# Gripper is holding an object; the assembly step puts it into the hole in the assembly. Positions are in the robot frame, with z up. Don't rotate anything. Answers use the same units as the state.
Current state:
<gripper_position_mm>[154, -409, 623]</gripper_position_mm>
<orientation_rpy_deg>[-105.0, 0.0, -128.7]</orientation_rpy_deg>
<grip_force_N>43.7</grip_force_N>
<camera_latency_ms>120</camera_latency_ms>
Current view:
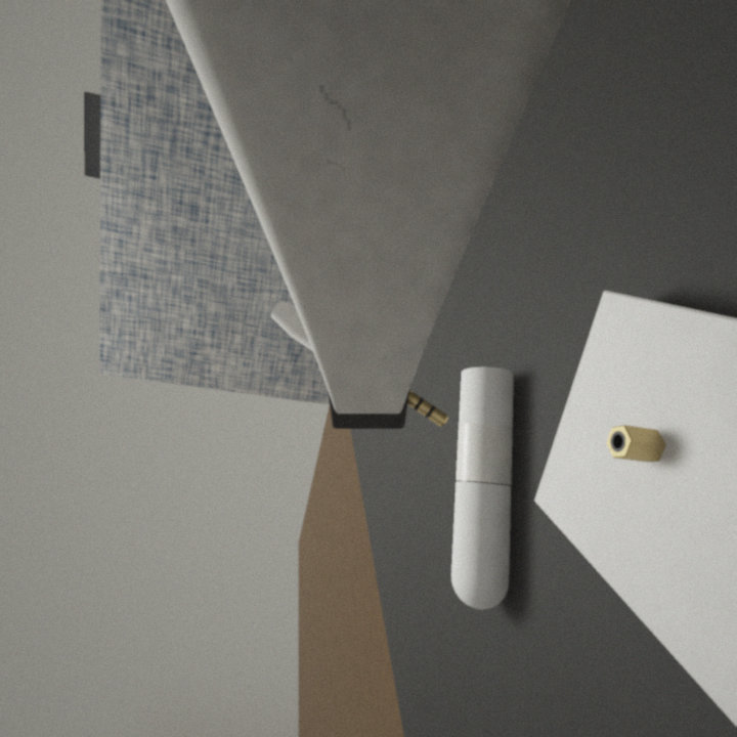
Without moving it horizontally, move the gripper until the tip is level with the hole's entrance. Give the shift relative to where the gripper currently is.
[0, 0, -50]
